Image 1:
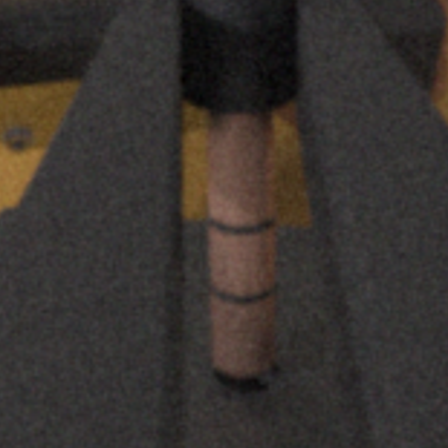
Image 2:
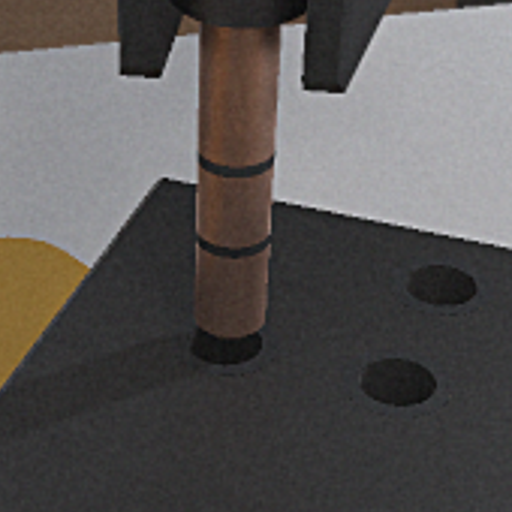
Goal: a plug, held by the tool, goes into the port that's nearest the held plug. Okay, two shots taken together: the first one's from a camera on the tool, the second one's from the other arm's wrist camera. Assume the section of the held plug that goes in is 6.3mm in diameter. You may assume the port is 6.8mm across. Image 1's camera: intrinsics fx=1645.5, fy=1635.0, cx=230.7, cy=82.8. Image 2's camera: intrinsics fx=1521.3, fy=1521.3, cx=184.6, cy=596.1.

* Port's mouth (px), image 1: (247, 373)
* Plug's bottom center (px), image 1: (244, 365)
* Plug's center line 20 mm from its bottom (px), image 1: (241, 187)
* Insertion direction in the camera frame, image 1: [0.02, 0.92, 0.39]
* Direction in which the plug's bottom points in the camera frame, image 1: [0.02, 0.92, 0.39]
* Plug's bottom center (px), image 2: (229, 325)
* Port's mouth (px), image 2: (224, 342)
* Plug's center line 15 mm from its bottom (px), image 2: (235, 174)
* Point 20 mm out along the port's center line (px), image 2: (232, 139)
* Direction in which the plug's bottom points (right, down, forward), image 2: [-0.01, 0.70, 0.71]
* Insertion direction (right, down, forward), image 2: [-0.01, 0.70, 0.71]
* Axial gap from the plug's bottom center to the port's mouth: 1.4 mm
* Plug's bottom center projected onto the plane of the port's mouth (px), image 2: (229, 338)
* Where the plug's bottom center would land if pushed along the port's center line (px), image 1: (245, 377)

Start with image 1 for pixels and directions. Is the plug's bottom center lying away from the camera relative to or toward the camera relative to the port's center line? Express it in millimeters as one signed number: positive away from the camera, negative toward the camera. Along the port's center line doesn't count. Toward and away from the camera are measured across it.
-0.8

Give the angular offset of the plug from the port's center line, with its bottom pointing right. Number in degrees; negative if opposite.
0
